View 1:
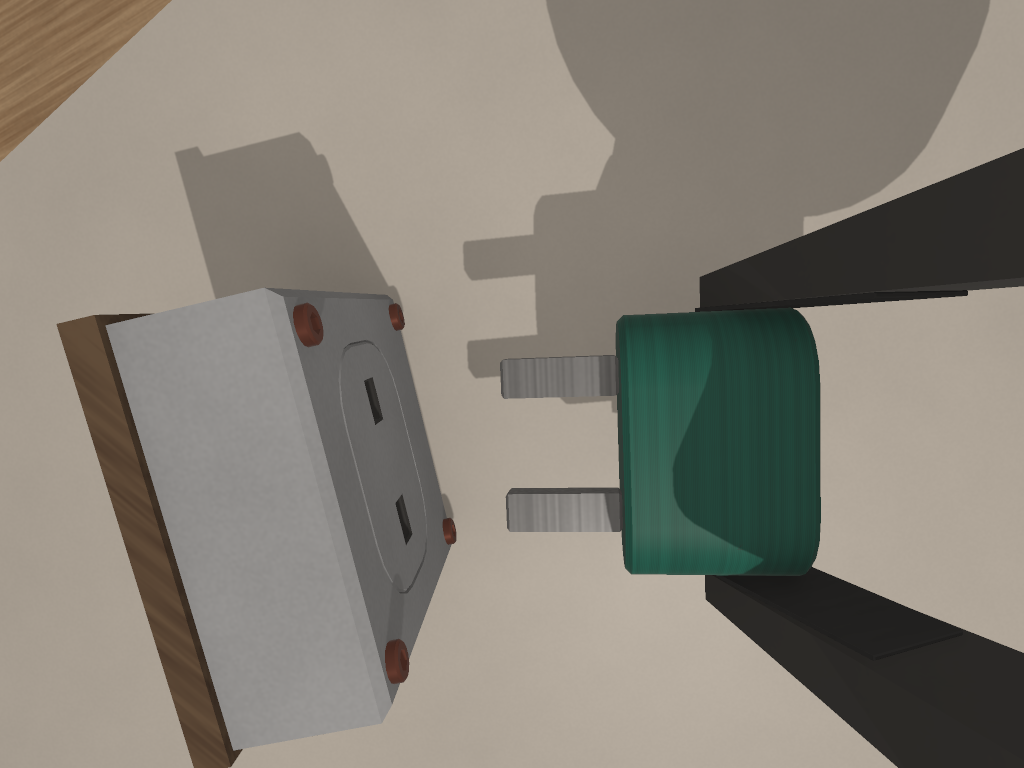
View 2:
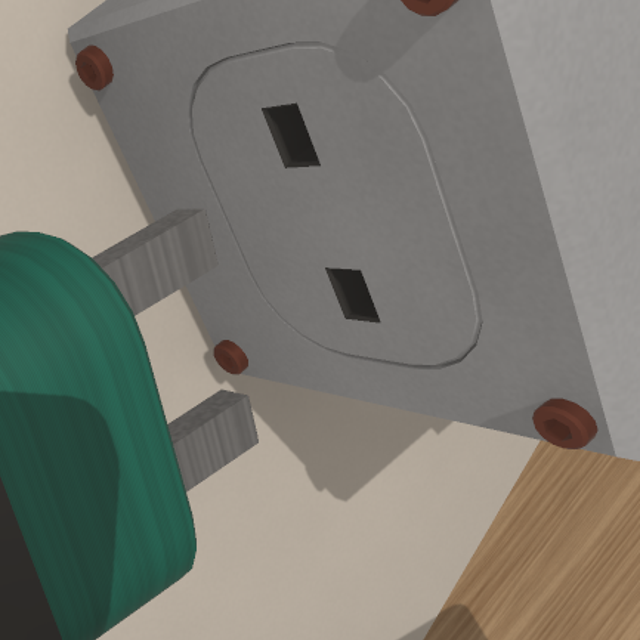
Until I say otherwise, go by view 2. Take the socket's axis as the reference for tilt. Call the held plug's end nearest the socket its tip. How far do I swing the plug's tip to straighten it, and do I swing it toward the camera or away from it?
9°, toward the camera

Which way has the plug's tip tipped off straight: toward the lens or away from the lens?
Away from the lens, by 9°.

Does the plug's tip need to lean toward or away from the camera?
It needs to lean toward the camera.

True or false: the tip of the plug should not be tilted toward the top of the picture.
False

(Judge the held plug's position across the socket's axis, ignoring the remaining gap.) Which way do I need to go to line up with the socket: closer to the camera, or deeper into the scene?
Deeper into the scene.

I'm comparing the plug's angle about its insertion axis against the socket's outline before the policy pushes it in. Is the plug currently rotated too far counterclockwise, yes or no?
No.

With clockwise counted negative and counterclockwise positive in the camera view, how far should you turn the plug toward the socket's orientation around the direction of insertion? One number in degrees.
+3°
